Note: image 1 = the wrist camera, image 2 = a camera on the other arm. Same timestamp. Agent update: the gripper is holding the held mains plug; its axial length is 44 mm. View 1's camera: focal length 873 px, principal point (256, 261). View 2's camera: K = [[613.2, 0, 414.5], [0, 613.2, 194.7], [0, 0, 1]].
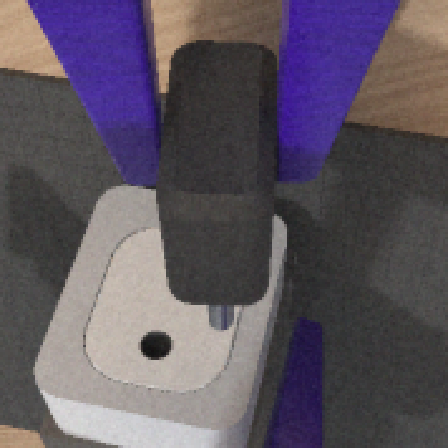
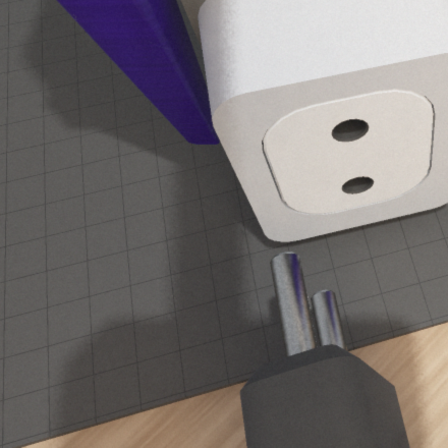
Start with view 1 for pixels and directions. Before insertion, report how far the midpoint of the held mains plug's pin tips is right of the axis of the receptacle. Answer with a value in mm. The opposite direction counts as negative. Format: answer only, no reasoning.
11.1
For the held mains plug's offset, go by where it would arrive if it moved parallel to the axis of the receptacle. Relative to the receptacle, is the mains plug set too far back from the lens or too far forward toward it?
Too far forward toward the lens, 6.7 mm.
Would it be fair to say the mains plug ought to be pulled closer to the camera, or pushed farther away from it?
pushed
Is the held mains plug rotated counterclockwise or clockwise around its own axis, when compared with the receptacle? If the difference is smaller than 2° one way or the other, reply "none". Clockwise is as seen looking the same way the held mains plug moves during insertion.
counterclockwise
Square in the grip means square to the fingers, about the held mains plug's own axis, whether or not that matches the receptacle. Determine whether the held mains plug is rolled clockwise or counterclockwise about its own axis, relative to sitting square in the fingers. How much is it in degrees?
clockwise, 4.2°
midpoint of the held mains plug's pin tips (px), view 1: (223, 274)
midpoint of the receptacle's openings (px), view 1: (168, 304)
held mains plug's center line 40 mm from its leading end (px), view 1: (220, 131)
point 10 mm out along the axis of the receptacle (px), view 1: (165, 279)
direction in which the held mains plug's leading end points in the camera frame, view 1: [-0.02, 0.52, 0.85]
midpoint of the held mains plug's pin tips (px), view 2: (305, 276)
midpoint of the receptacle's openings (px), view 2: (354, 160)
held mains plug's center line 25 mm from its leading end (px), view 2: (336, 436)
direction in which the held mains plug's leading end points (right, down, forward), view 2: [-0.26, -0.85, 0.46]
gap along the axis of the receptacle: 21.3 mm
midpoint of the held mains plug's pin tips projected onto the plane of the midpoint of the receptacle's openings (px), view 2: (283, 167)
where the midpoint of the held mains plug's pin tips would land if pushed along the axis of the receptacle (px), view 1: (225, 328)
